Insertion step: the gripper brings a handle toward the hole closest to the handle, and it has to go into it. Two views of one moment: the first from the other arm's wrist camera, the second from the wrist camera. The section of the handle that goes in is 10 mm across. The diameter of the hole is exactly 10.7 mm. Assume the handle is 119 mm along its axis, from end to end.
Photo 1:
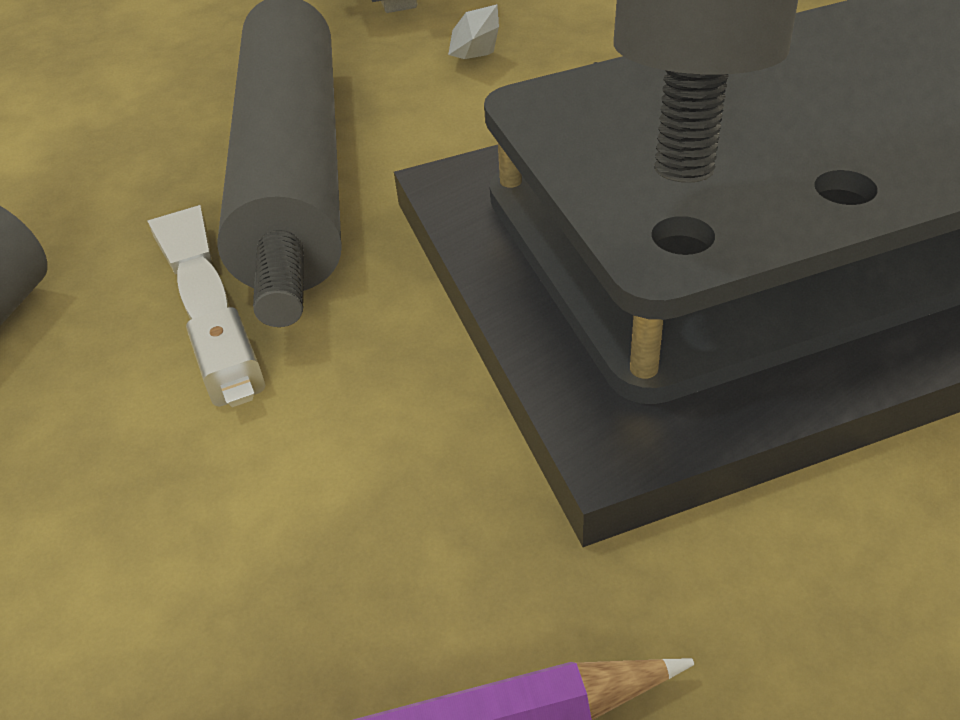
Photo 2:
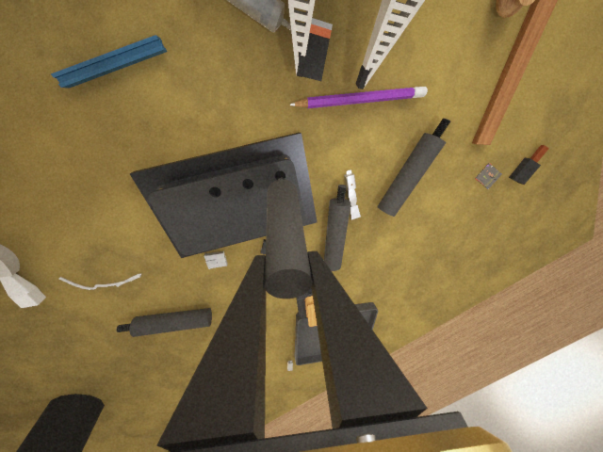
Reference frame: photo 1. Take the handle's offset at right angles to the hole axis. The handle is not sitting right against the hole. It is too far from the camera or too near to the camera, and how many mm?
Too far from the camera, by 2 mm.

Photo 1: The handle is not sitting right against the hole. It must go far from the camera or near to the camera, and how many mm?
Near to the camera, by 2 mm.

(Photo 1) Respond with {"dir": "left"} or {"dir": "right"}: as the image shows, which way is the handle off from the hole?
{"dir": "left"}

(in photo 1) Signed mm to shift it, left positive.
-1 mm

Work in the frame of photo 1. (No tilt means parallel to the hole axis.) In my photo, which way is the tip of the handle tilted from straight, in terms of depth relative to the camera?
Toward the camera

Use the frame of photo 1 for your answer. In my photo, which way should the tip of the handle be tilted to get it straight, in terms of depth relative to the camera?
Away from the camera

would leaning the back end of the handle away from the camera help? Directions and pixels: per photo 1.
no
